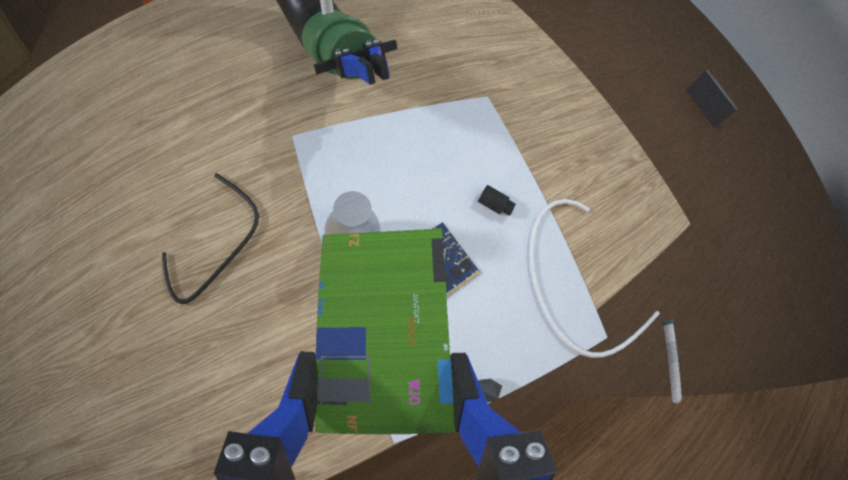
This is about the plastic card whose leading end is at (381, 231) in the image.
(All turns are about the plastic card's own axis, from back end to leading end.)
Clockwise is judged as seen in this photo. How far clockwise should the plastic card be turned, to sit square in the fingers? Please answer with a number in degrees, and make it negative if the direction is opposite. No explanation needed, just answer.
8
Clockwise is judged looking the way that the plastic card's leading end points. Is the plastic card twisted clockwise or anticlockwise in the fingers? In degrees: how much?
anticlockwise, 8 degrees
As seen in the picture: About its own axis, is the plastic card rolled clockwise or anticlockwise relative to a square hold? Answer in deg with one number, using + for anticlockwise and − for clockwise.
8
